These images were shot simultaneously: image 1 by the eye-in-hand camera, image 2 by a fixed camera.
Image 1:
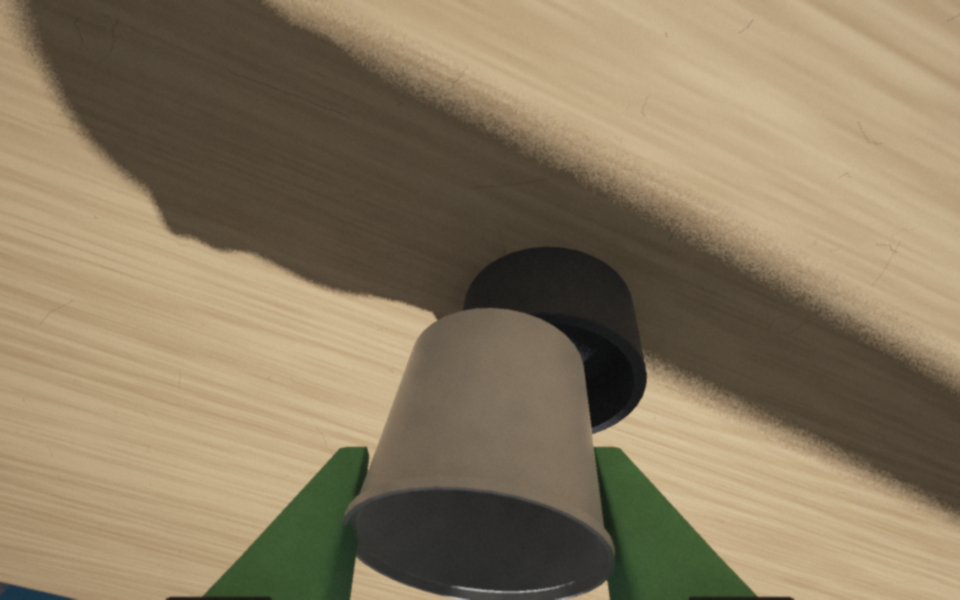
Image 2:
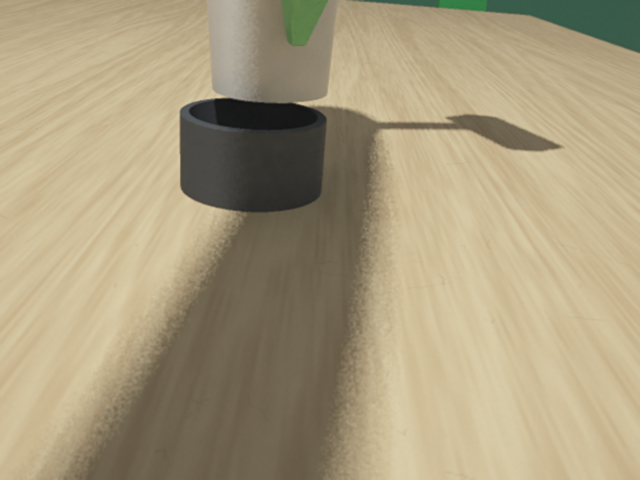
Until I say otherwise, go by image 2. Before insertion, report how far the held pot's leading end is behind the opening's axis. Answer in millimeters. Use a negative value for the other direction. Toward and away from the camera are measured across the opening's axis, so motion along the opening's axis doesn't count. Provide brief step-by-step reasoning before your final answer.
Image 2: leading end at (270, 90), opening at (254, 113)
Image 1: leading end at (495, 371), opening at (546, 384)
Let g be the gap along the axis, d the offset away from image 2's camera, and s the offset to the right in image 2
s ≈ 6.0 mm
In image 2 it looks 9.7 mm out along the axis: 0.97 g + 0.23 d = 9.7
In image 1 it looks -13.8 mm across the axis (right is positive): -0.93 d + 0.38 s = -13.8
Solving: g = 5.9 mm, d = 17.3 mm
Answer: 17.3
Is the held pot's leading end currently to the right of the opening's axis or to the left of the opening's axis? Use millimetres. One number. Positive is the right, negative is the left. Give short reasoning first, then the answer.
Leading end at (270, 90), opening at (254, 113)
Gap along the axis ≈ 5.9 mm
Pushed straight in, it lands at (269, 104)
Its miss has a component of 15.1 px to the right
Scale that way ≈ 2.5 px/mm
Offset = 15.1 / 2.5 = 6.0 mm
Answer: 6.0
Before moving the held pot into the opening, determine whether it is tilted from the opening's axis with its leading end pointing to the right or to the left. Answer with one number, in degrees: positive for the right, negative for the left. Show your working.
Leading end at (270, 90)
30 mm back along its center line: (272, 13)
If it were straight, that would be at (273, 13)
The difference has a component of 1.5 px to the left
At about 2.55 px/mm, that's 1.5 / 2.55 = 0.6 mm
Its rear end leans asin(0.6 / 30) = 1° that way, so its leading end points to the right
Answer: 1
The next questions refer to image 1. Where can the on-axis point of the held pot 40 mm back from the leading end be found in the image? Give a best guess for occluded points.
(479, 514)
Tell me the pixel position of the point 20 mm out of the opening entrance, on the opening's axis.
(546, 443)
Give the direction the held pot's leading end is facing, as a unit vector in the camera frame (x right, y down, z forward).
[0.11, -0.66, 0.74]
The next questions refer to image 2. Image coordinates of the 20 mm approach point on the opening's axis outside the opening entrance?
(256, 61)
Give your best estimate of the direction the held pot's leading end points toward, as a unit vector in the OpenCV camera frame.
[-0.06, 0.91, 0.40]
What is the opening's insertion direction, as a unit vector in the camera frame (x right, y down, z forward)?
[-0.08, 0.91, 0.40]
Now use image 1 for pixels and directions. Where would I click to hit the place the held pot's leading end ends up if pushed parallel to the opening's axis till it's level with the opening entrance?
(497, 355)
